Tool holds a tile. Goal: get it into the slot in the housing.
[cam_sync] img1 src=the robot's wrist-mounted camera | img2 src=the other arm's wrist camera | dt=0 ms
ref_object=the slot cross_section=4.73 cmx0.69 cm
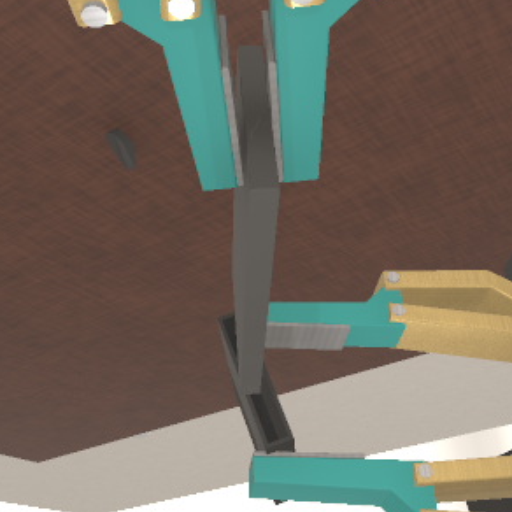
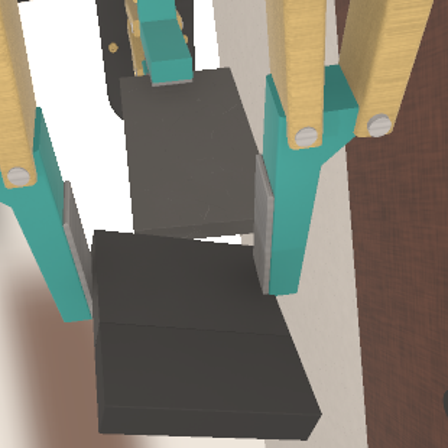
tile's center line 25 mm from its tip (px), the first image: [247, 288]
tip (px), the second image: [207, 231]
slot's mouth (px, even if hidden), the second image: [173, 250]
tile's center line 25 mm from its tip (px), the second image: [197, 184]

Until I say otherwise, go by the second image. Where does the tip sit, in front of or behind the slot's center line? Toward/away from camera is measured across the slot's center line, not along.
behind

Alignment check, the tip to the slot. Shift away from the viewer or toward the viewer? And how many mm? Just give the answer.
toward, 3 mm
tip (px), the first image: [245, 329]
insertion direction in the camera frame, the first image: [0.08, 0.57, 0.82]
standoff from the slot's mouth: 10 mm

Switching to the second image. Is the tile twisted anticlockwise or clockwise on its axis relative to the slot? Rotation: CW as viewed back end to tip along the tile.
clockwise
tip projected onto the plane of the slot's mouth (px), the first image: [247, 342]
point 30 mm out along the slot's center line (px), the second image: [162, 199]

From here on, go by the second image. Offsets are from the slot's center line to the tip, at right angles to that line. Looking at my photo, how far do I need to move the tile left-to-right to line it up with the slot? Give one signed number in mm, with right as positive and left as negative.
-12 mm

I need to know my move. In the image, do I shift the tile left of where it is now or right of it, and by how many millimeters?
Left of it, 12 mm
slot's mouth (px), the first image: [253, 374]
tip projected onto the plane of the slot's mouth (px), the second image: [212, 249]
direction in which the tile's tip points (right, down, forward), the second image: [0.09, 0.76, -0.64]

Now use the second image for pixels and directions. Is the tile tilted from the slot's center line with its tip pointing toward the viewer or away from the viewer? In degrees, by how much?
away, 5.8°

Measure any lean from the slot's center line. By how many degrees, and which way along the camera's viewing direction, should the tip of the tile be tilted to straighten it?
5.8° toward the camera

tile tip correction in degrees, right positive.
3.0

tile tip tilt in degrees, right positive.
-3.0
